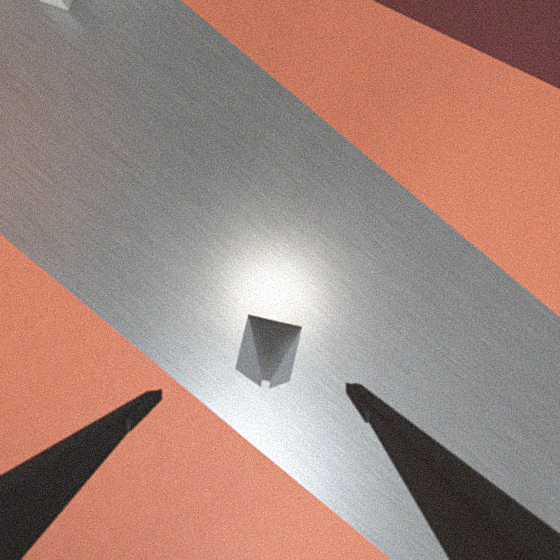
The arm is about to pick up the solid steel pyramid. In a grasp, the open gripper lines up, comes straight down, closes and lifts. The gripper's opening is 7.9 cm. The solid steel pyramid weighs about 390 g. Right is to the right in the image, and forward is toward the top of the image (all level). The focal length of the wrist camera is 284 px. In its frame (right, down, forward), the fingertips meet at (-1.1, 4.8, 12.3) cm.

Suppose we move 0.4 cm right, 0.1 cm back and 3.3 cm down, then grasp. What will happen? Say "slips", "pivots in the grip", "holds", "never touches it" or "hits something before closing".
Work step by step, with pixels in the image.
Open fingertips: (194, 372) and (338, 367)
Their height above the table: 5.5 cm
Way in: clear.
The fingers overlap it by 2.4 cm from their tips.
Width at the pads: 1.6 cm
Once gripped, the pads press on it about 20° from head-on.
Weight: about 390 g
Center of mass: (268, 354), 0.0 cm horizontally from the middle of where it's gripped
The pads can hold that.
Answer: holds
